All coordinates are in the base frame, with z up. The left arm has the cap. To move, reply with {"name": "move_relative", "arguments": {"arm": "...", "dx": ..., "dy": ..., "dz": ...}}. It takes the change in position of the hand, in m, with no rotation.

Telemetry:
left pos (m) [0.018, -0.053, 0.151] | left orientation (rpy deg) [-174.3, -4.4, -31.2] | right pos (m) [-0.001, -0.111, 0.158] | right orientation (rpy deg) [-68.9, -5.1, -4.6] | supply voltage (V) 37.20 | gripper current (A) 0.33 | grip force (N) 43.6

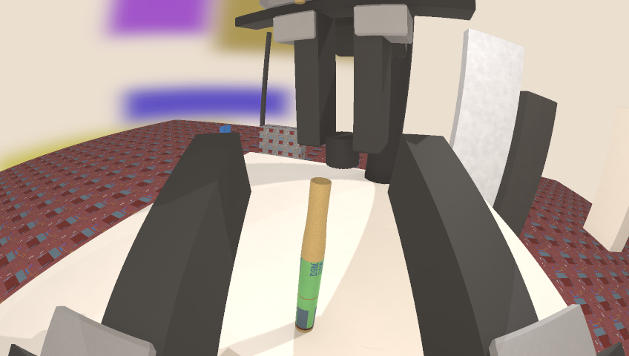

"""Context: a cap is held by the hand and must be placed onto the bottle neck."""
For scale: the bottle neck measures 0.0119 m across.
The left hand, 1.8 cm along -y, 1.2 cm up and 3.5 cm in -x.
{"name": "move_relative", "arguments": {"arm": "left", "dx": -0.035, "dy": -0.018, "dz": 0.012}}
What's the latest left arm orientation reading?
[-174.3, -4.4, -31.2]
